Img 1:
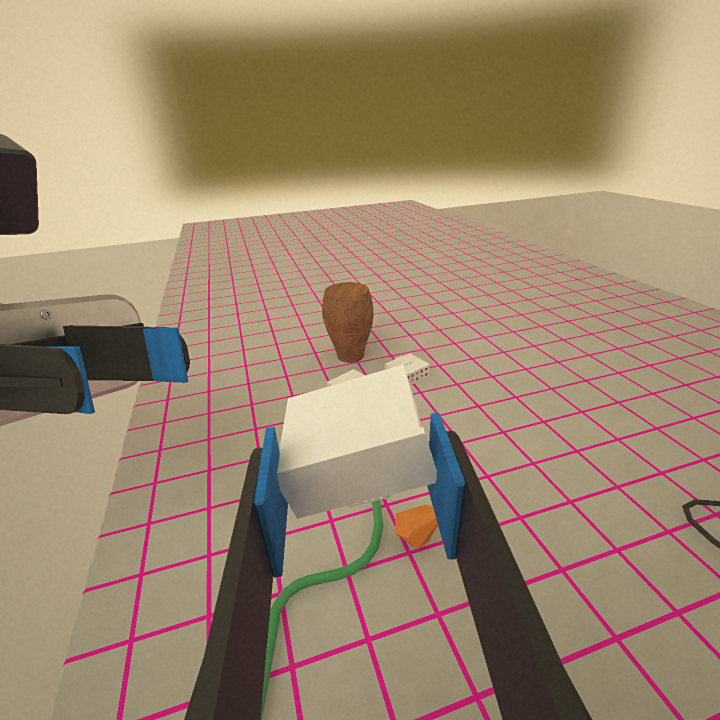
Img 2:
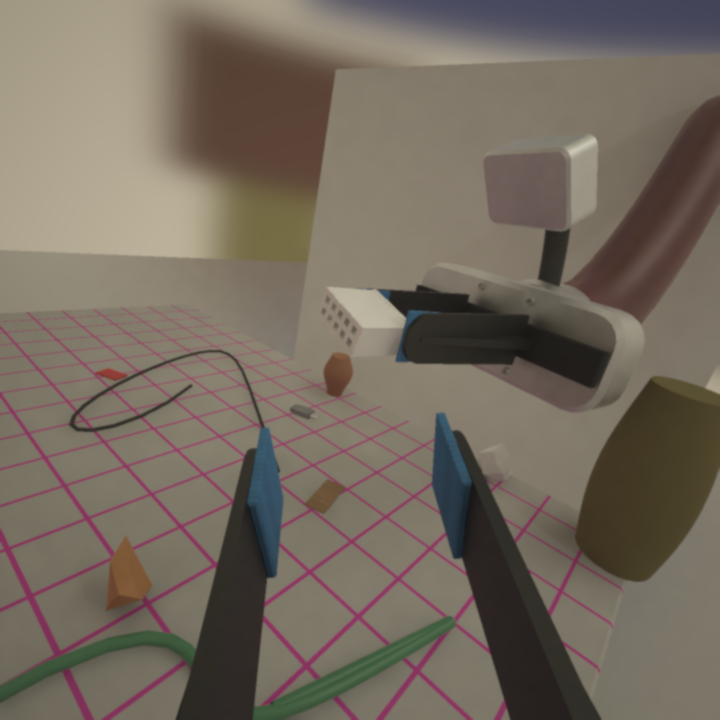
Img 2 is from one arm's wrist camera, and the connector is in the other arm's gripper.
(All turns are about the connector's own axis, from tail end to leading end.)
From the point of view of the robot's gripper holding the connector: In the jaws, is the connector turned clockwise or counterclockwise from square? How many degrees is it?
Counterclockwise, 15 degrees
